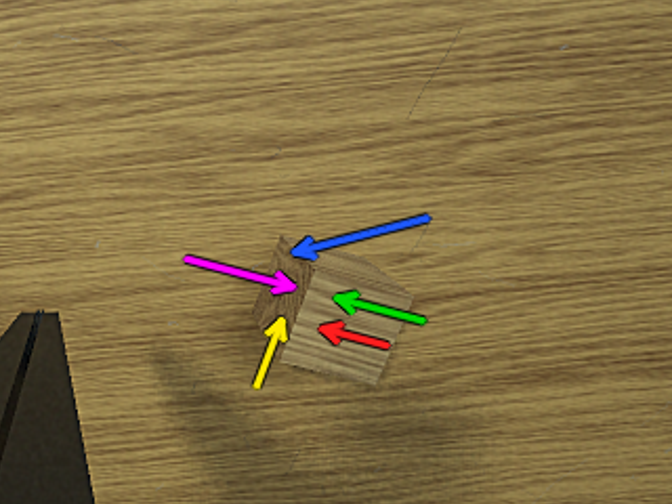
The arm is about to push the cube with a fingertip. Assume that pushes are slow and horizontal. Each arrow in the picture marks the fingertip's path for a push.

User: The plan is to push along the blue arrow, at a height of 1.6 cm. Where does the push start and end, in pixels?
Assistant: From (426, 218) to (295, 252)

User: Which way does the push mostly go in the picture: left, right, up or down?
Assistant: left

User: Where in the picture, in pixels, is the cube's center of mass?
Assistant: (324, 305)

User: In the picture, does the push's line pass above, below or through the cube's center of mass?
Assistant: Above it

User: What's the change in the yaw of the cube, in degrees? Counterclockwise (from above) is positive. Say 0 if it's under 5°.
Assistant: 16
